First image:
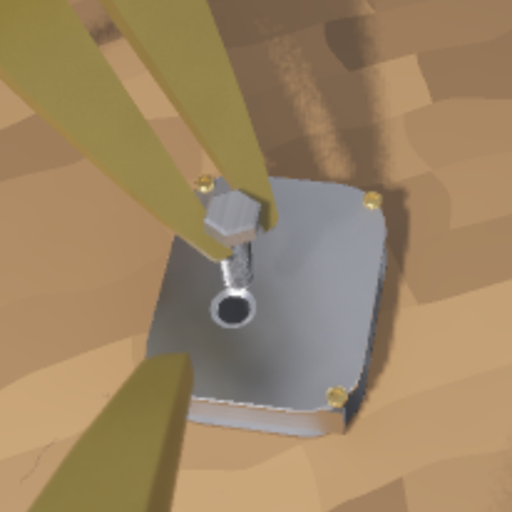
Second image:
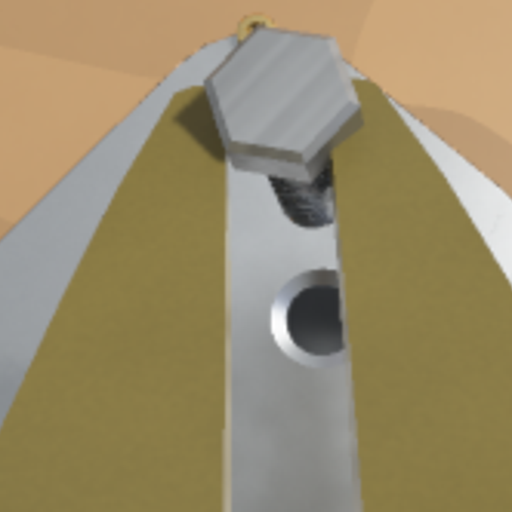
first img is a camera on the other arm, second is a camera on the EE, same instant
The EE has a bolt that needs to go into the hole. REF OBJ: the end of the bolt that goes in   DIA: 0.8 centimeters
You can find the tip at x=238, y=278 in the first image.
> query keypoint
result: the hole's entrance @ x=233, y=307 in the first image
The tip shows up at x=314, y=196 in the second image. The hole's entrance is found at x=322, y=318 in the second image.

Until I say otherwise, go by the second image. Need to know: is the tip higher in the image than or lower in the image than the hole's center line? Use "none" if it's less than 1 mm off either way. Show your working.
Tip at x=314, y=196, hole at x=322, y=318
Gap along the axis ≈ 25.9 mm
Pushed straight in, it lands at x=317, y=260
Its miss has a component of 57.4 px toward the top of the picture
Scale that way ≈ 7.53 px/mm
Offset = 57.4 / 7.53 = 7.6 mm
Final answer: Higher
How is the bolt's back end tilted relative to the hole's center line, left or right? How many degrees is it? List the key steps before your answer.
Tip at x=314, y=196
20 mm back along its center line: x=292, y=129
If it were straight, that would be at x=310, y=128
The difference has a component of 17.7 px left
At about 10.56 px/mm, that's 17.7 / 10.56 = 1.7 mm
Its back end leans asin(1.7 / 20) = 5° that way, so its tip points right
Final answer: Left, 5°
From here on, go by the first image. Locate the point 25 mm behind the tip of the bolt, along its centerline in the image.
x=233, y=221
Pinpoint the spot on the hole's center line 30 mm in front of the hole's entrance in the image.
x=219, y=251
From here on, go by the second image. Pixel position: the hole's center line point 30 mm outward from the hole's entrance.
x=319, y=252
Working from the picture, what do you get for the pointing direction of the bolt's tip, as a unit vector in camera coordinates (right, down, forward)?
[0.22, 0.30, 0.93]
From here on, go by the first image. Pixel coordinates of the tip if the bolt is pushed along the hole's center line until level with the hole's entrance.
x=249, y=326
